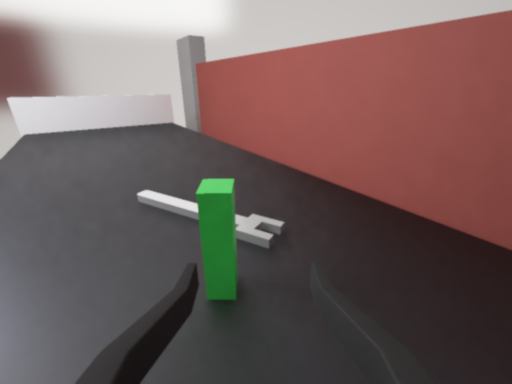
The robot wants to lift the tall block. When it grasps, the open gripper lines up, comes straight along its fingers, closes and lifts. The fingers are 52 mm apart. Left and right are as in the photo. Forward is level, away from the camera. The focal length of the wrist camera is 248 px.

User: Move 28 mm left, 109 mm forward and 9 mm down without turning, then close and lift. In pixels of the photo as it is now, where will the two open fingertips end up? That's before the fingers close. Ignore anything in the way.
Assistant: (194, 194) and (253, 194)

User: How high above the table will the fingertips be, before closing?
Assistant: 106 mm

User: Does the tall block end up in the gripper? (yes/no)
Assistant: yes

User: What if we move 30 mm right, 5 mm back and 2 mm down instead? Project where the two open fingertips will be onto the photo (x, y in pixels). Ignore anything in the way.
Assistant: (264, 286) and (380, 285)

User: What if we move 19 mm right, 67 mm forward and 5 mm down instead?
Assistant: (244, 214) and (317, 214)

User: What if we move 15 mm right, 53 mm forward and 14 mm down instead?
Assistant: (238, 235) and (315, 235)

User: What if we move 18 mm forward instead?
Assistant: (205, 249) and (303, 249)
